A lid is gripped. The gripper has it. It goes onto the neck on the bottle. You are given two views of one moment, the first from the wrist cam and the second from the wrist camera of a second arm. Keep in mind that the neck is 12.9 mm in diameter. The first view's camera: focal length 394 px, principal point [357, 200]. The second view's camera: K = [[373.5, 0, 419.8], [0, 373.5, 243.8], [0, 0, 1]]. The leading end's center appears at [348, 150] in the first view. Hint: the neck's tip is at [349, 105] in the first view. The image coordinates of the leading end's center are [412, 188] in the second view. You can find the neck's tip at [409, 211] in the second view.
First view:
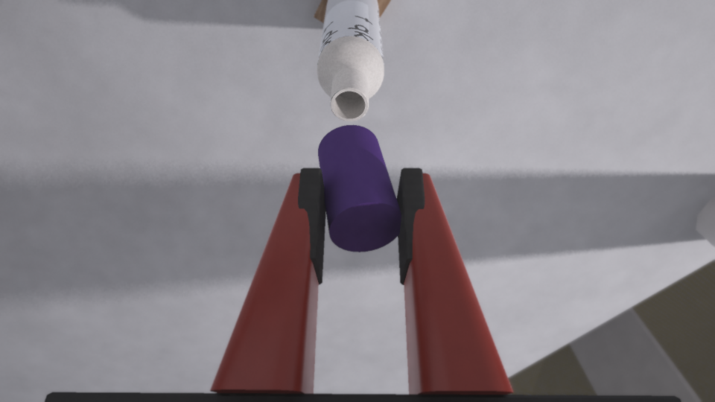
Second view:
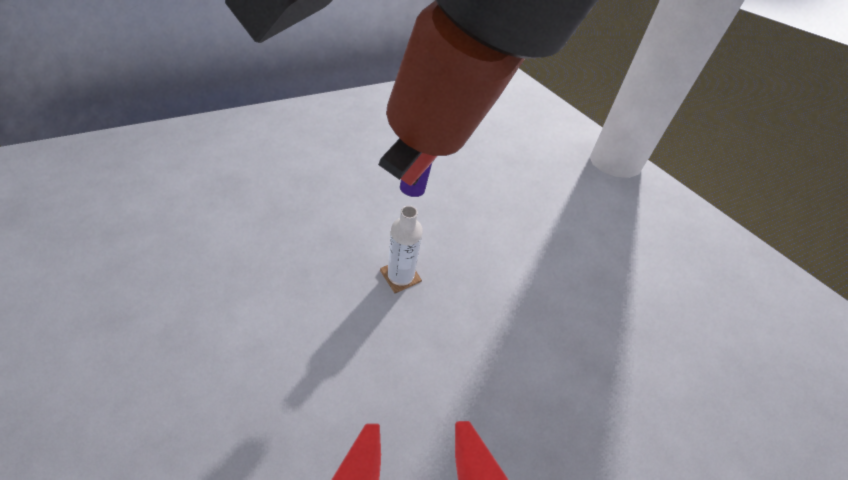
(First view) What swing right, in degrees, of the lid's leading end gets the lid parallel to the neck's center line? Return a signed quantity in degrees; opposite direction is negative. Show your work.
Leading end at [348, 150]
30 mm back along its center line: [366, 227]
If it were straight, that would be at [346, 228]
The difference has a component of 20.2 px right
At about 4.21 px/mm, that's 20.2 / 4.21 = 4.8 mm
Its tail end leans asin(4.8 / 30) = 9° that way, so its leading end points left
Final answer: 9

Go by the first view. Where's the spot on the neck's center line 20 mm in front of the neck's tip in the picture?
[348, 141]

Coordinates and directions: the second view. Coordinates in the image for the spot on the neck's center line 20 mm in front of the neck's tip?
[411, 193]

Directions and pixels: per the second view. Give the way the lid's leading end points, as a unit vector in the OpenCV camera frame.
[-0.19, 0.67, 0.72]

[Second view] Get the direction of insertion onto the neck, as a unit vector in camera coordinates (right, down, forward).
[-0.11, 0.57, 0.81]

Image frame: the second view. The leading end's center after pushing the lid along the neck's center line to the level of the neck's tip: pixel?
[409, 211]

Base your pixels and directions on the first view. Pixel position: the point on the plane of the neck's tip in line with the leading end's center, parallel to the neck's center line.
[349, 105]
